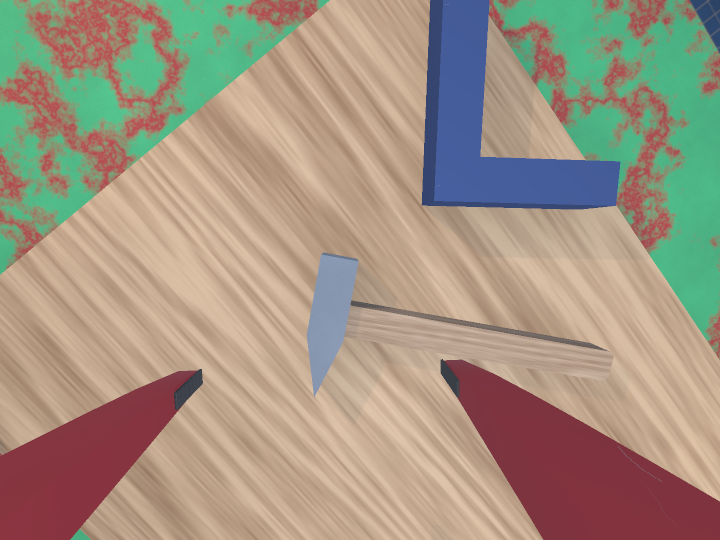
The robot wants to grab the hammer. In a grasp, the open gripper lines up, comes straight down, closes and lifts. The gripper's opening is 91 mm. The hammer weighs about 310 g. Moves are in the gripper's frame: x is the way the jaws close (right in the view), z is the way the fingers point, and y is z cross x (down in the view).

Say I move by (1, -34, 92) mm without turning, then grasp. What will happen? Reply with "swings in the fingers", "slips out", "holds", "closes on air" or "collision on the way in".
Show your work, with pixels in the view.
Open fingertips: (261, 264) and (402, 260)
Their height above the table: 4 mm
Way in: clear.
The fingers overlap it by 19 mm from their tips.
Width at the pads: 23 mm
Once gripped, the pads press on it about 5° from head-on.
Weight: about 310 g
Center of mass: (348, 314), 34 mm horizontally from the middle of where it's gripped
The pads can hold that.
Answer: holds
